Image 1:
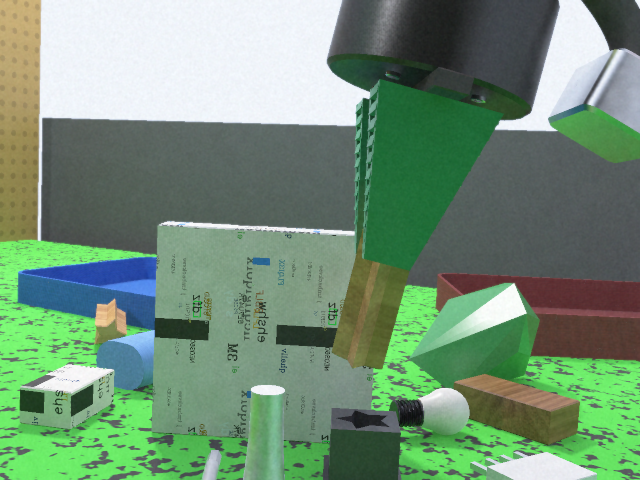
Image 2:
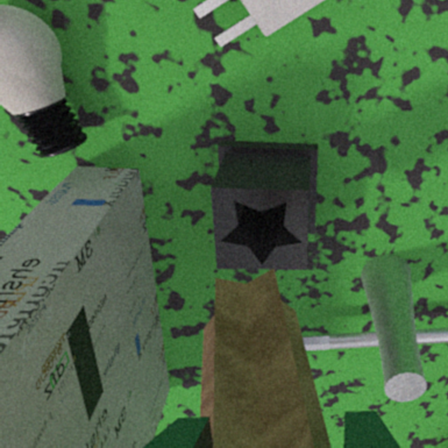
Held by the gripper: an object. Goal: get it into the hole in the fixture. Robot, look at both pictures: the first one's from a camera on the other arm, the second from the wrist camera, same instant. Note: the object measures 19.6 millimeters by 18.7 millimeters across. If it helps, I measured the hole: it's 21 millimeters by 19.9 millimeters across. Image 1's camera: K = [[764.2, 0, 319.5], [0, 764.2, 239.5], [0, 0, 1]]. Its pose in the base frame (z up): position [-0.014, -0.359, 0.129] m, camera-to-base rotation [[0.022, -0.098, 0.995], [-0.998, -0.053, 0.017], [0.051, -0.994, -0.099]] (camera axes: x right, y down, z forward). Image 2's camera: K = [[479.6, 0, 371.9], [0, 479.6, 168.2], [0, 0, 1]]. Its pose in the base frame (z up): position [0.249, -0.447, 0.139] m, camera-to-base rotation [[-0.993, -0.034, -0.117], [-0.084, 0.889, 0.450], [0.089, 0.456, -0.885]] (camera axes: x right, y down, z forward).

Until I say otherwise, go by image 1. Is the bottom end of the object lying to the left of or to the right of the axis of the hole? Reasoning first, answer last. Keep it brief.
Tip at (358, 359), hole at (364, 419)
Gap along the axis ≈ 22.7 mm
Pushed straight in, it lands at (354, 419)
Its miss has a component of 10.1 px to the left
Scale that way ≈ 2.7 px/mm
Offset = 10.1 / 2.7 = 3.7 mm
Answer: left

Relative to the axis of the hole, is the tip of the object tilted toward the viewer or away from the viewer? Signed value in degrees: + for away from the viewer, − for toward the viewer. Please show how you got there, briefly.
If it were straight, the object would be seen about 76° from end-on
It's seen about 65° from end-on
Its rear end leans 76 - 65 = 11° toward the viewer, so its tip points away from the viewer
Answer: 11

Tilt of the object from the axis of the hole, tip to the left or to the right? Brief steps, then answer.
Tip at (358, 359)
30 mm back along its center line: (377, 284)
If it were straight, that would be at (362, 278)
The difference has a component of 15.5 px to the right
At about 2.78 px/mm, that's 15.5 / 2.78 = 5.6 mm
Its rear end leans asin(5.6 / 30) = 11° that way, so its tip points to the left
Answer: left

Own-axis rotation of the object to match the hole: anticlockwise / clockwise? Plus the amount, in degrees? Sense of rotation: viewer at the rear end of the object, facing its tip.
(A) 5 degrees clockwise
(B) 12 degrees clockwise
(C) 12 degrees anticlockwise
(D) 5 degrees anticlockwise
A
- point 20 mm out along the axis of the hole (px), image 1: (367, 367)
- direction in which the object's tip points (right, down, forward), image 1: [-0.22, 0.93, 0.29]
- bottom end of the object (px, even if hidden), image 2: (249, 304)
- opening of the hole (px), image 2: (261, 231)
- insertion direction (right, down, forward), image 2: [-0.09, -0.46, 0.89]
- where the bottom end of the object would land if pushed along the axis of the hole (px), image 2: (261, 243)
